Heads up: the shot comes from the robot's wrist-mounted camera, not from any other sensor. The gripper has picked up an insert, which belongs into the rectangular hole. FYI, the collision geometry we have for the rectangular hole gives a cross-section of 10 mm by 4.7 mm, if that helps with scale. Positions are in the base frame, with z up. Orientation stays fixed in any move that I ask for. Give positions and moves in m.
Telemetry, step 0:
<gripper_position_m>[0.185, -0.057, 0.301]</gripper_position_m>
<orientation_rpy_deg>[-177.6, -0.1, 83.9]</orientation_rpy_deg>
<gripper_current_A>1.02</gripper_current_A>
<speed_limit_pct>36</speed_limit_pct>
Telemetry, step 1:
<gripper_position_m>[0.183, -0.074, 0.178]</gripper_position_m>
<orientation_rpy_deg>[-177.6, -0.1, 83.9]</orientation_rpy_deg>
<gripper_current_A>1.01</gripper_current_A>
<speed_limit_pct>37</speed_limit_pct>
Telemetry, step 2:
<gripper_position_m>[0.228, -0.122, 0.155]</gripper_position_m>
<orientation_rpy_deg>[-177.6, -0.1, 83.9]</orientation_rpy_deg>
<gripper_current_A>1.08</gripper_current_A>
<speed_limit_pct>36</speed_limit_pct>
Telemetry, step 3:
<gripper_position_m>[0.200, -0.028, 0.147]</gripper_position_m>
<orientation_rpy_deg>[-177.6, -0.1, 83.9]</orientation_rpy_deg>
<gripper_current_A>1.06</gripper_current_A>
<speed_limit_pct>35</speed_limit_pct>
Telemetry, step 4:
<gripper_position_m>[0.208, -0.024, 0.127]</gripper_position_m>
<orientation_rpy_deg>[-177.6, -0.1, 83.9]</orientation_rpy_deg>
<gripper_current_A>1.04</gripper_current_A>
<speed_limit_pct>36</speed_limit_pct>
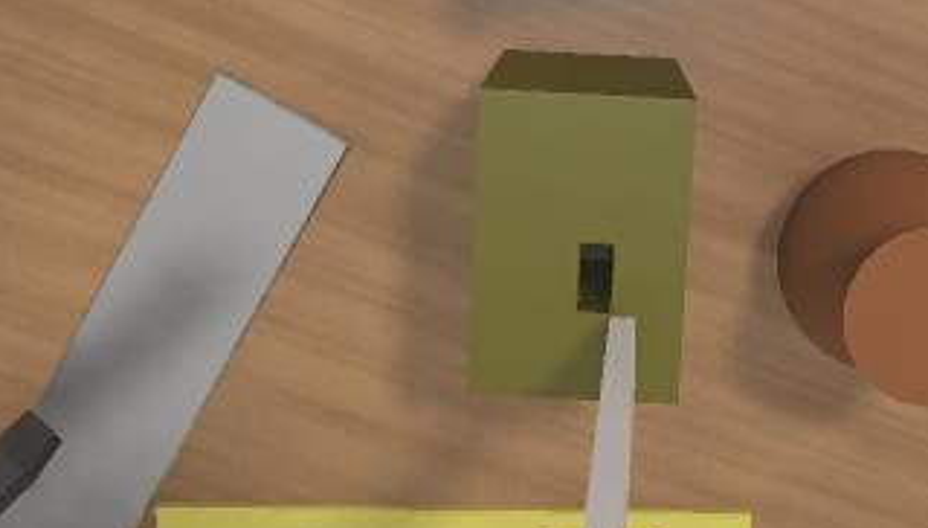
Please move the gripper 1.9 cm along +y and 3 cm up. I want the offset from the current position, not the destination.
[0.000, 0.019, 0.030]
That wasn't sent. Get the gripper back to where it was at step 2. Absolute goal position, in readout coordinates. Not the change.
[0.228, -0.122, 0.155]
